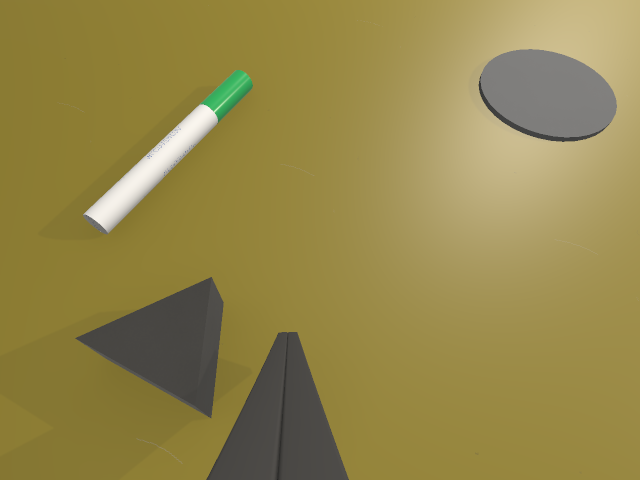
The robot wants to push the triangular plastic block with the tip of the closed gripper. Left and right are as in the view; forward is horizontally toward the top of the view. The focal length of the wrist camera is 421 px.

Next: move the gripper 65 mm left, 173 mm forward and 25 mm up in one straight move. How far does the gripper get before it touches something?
All the way
